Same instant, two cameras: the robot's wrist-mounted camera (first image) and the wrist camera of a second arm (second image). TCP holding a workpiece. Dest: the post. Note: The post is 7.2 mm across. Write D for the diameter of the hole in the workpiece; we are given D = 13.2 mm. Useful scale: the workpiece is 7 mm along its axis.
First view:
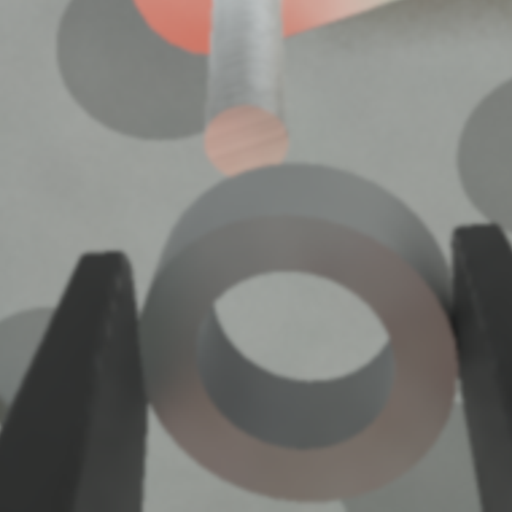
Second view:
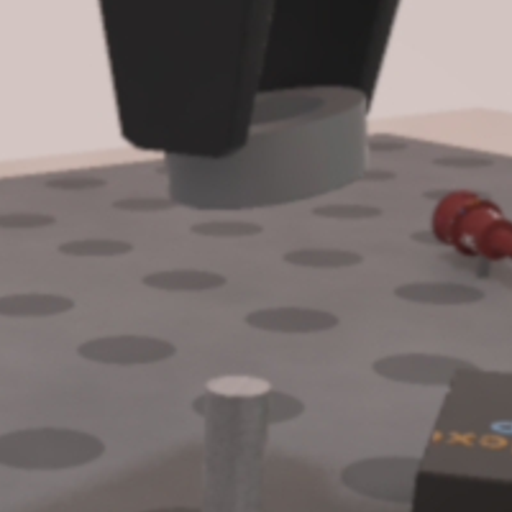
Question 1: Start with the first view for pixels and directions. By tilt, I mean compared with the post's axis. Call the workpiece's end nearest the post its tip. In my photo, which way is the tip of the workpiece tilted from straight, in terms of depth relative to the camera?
Away from the camera
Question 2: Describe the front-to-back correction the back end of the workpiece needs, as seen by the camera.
Leaning away from the camera
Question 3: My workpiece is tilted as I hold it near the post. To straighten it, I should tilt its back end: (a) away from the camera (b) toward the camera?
a
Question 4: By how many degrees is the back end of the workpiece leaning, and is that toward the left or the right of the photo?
7.3°, toward the left.
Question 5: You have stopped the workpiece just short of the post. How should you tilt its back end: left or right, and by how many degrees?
Right, 7.3°
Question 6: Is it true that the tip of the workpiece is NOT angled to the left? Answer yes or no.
yes
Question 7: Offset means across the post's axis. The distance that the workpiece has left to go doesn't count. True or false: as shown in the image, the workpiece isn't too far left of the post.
True
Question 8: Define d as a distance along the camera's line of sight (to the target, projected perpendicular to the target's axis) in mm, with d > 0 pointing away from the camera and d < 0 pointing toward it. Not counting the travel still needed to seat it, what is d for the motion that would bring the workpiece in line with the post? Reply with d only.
0.6
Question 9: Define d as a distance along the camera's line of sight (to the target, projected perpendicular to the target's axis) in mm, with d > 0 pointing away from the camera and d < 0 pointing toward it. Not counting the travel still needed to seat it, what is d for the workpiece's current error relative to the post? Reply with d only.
-0.6
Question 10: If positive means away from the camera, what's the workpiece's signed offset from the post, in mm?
-0.6 mm
